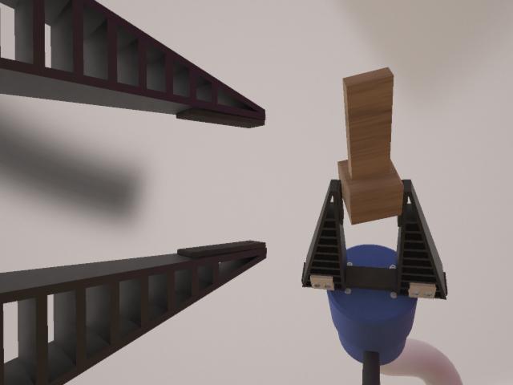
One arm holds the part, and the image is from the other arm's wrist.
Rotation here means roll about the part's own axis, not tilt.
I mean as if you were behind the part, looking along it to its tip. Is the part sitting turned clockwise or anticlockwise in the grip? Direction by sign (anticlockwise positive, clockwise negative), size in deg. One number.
-17
